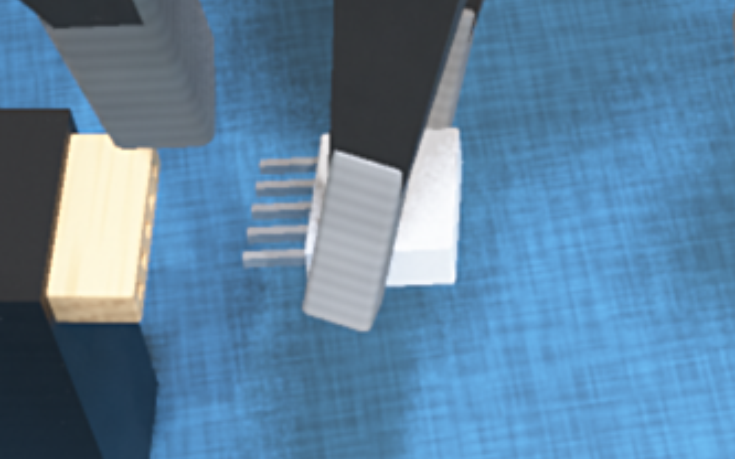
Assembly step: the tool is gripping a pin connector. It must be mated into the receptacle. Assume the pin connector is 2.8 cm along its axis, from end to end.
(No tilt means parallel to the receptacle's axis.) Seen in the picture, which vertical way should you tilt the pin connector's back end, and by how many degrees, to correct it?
Down, 3°
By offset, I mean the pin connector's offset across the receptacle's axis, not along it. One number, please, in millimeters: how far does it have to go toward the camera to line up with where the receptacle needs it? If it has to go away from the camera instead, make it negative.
-4.1 mm
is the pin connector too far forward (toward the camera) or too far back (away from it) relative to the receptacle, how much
too far forward, 4.1 mm
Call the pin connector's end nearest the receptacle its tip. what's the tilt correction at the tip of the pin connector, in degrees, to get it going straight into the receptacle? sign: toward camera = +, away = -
+3°
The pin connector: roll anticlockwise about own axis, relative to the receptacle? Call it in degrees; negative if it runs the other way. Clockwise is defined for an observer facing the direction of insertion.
-16
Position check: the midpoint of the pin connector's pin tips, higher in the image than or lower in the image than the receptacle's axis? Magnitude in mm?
2.1 mm higher
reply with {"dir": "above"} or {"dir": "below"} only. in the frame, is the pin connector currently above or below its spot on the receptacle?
{"dir": "above"}
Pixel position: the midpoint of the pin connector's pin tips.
(252, 212)
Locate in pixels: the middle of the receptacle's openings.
(147, 226)
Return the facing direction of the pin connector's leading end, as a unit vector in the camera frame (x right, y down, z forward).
[-1.00, 0.04, 0.08]
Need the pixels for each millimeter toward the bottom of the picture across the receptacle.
7.1
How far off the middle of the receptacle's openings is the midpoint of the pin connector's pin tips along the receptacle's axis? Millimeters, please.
15.4 mm
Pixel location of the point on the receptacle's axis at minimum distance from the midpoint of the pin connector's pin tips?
(256, 227)
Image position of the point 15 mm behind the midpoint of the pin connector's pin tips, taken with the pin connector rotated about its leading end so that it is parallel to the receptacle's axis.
(360, 212)
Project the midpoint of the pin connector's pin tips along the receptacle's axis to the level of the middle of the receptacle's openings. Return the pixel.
(141, 211)
